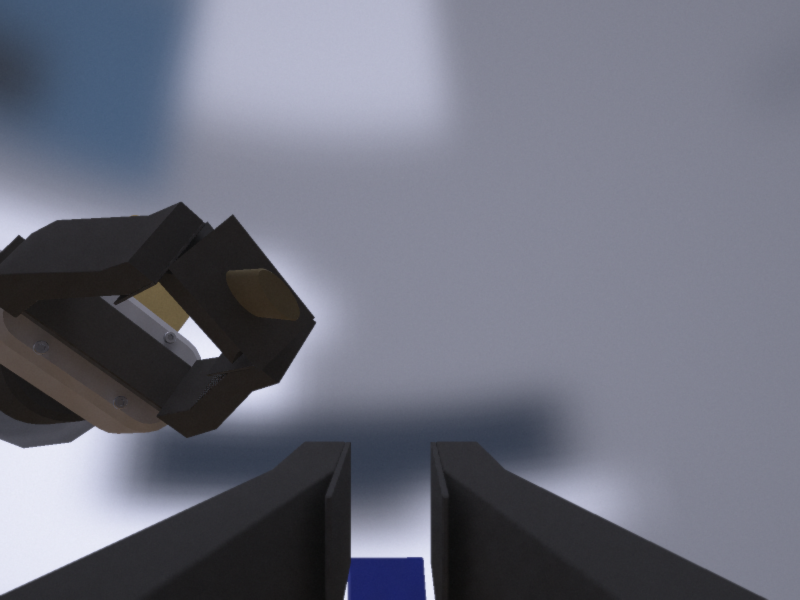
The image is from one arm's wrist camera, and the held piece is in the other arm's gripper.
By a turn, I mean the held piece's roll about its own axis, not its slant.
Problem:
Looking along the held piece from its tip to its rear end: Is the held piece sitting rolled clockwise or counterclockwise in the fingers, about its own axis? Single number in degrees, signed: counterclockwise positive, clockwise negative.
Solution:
-9
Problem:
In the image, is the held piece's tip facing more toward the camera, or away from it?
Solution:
Toward
